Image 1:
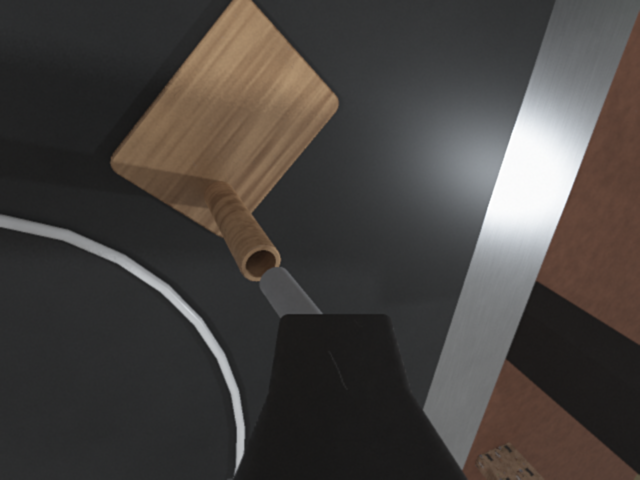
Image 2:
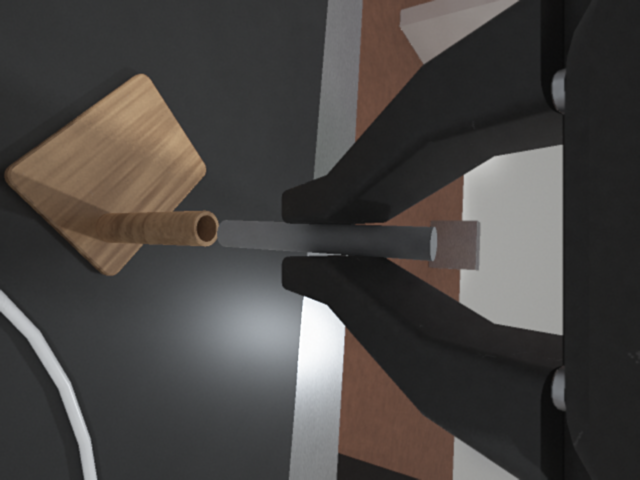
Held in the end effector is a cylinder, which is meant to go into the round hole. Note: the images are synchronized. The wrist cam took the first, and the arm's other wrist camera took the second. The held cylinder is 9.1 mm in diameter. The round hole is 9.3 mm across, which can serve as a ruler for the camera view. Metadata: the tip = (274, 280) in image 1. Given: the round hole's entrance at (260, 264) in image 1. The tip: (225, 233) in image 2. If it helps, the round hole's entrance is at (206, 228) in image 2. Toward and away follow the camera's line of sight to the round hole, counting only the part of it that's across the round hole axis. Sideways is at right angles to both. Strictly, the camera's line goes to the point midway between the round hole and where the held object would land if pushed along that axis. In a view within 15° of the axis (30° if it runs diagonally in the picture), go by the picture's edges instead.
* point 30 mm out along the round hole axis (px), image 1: (298, 326)
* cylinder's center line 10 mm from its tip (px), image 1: (289, 300)
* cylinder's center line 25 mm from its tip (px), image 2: (288, 236)
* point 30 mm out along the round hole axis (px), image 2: (276, 228)
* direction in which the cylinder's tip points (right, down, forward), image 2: [-0.90, -0.05, 0.44]
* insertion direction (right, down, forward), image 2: [-0.86, -0.02, 0.51]
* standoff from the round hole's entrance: 7.5 mm
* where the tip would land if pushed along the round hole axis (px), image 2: (210, 233)
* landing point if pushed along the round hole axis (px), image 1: (266, 267)
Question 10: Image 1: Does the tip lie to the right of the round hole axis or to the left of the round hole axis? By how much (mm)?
0.8 mm right
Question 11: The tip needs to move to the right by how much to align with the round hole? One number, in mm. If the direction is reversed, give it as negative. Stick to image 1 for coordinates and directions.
-0.8
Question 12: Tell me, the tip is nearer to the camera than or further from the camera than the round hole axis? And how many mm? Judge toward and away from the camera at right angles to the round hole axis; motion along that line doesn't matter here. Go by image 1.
2.1 mm further
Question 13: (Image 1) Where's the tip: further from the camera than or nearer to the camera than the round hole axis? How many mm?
2.1 mm further
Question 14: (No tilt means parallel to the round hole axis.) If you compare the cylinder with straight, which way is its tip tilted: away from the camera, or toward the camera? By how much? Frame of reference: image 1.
Toward the camera, 3.3 degrees
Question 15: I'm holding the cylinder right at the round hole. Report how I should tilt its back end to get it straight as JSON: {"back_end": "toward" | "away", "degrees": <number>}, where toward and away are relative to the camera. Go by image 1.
{"back_end": "toward", "degrees": 3.3}
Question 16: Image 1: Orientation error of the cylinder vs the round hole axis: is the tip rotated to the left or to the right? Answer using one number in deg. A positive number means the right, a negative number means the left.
-3.5
